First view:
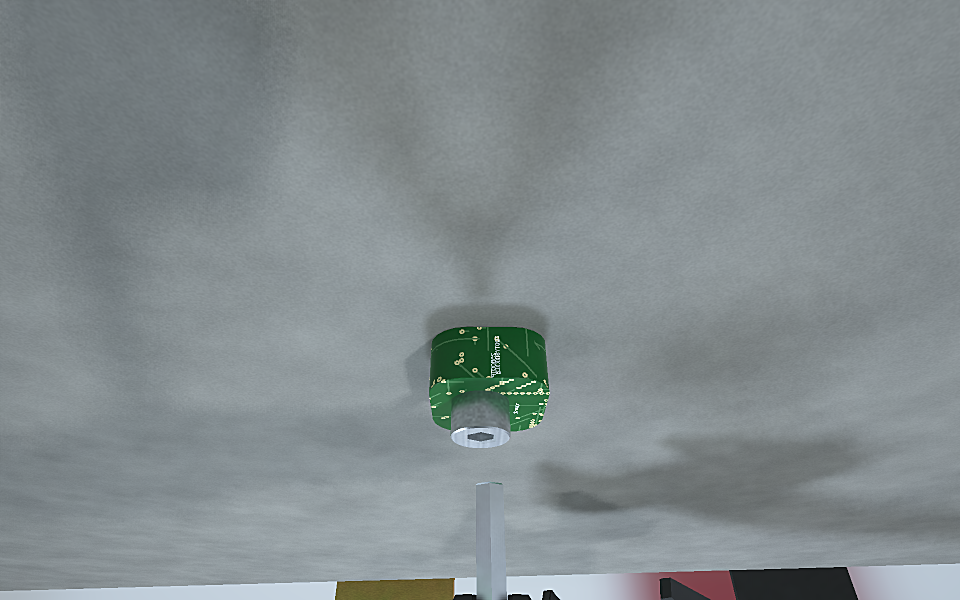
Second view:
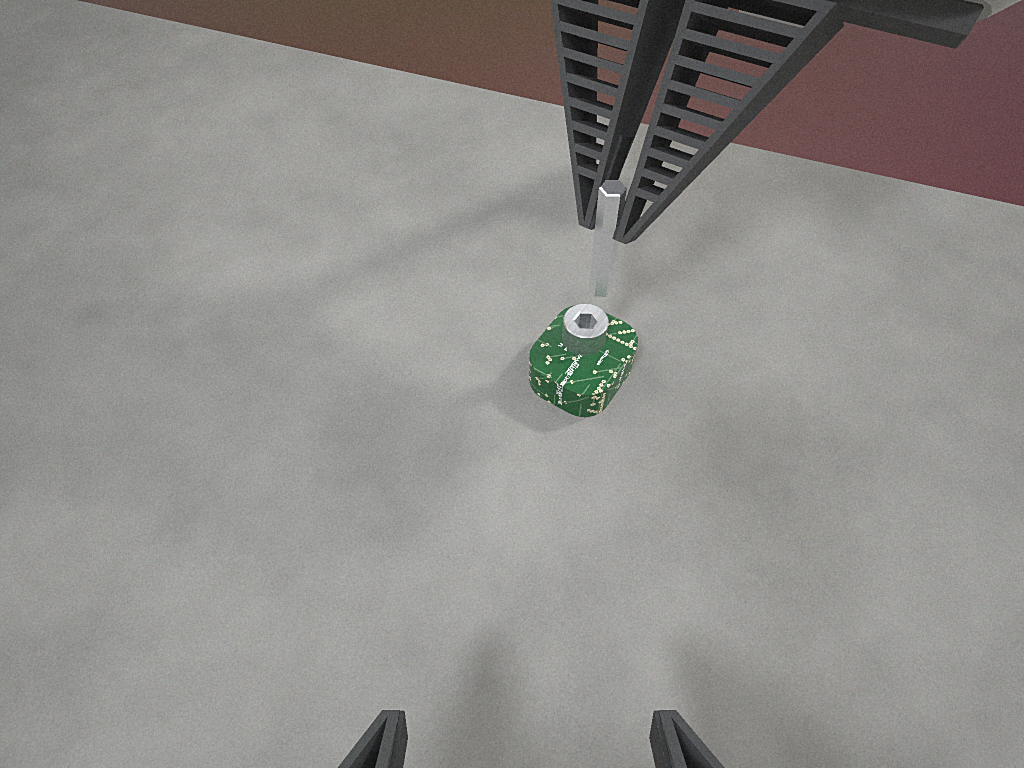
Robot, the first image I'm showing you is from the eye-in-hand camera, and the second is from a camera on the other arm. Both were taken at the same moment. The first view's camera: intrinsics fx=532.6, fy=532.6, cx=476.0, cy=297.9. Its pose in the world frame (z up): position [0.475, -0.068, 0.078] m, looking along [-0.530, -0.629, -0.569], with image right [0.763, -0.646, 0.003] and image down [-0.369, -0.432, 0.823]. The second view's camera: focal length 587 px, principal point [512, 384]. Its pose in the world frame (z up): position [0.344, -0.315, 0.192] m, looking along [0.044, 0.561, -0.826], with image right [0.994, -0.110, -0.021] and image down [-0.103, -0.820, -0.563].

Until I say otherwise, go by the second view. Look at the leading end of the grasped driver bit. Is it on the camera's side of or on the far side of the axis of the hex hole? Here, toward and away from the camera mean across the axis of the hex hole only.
far side

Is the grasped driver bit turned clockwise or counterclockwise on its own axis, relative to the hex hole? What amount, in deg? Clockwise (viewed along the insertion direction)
0°

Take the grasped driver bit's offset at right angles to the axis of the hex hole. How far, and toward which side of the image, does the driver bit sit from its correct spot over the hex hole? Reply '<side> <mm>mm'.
right 3.5mm

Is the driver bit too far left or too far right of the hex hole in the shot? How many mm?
Right, 3.5 mm
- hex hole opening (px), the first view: [480, 438]
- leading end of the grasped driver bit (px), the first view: [489, 484]
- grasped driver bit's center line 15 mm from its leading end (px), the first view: [490, 549]
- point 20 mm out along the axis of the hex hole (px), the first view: [481, 515]
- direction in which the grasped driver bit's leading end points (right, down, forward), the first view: [-0.01, -0.85, 0.53]
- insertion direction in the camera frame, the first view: [0.00, -0.82, 0.57]
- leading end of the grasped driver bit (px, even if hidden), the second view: [599, 290]
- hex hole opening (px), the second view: [585, 319]
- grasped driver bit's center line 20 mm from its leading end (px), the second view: [605, 248]
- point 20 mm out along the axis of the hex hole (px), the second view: [590, 281]
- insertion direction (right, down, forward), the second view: [0.02, 0.56, 0.83]
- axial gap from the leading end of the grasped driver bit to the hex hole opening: 13.6 mm
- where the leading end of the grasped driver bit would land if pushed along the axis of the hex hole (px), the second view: [596, 315]
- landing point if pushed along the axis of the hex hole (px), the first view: [488, 433]
